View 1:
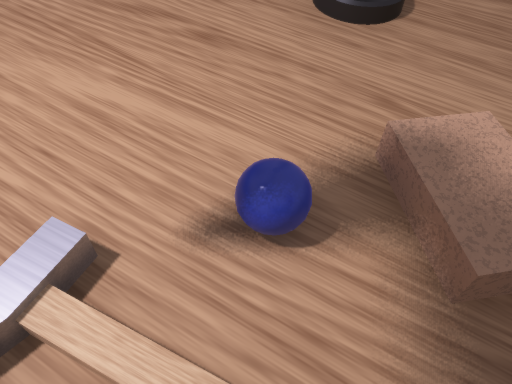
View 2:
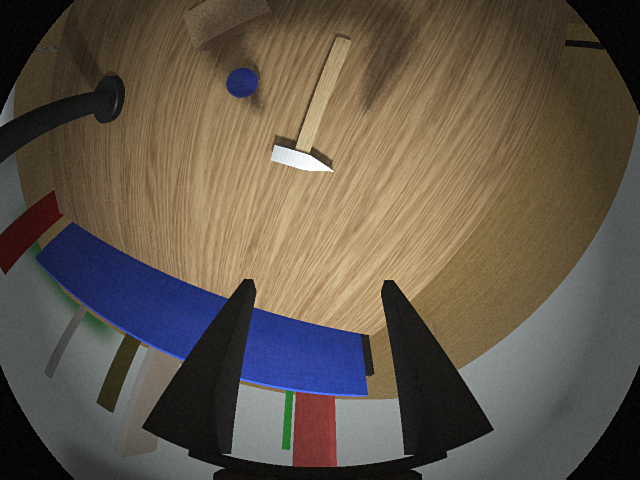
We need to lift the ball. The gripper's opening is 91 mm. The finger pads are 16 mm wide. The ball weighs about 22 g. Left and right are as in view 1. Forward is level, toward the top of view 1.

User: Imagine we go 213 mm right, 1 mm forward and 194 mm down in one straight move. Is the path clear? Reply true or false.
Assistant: false
